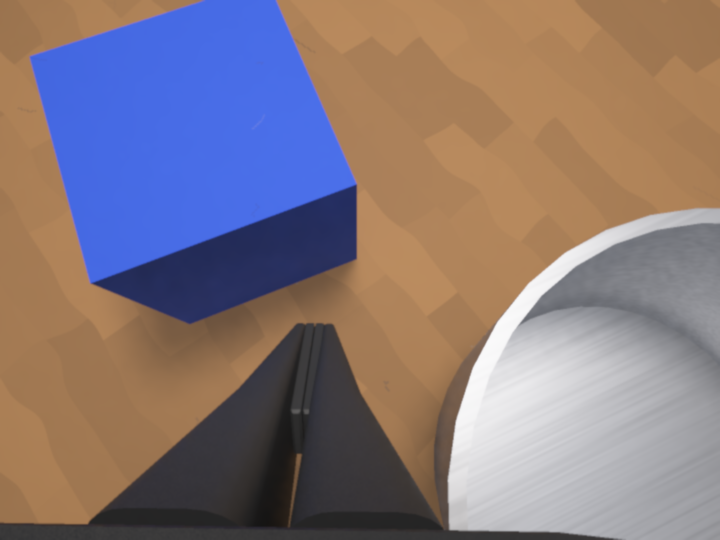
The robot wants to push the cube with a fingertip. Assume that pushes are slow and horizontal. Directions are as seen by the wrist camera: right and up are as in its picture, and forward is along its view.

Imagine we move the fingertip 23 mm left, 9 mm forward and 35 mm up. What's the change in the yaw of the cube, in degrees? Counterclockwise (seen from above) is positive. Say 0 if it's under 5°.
0
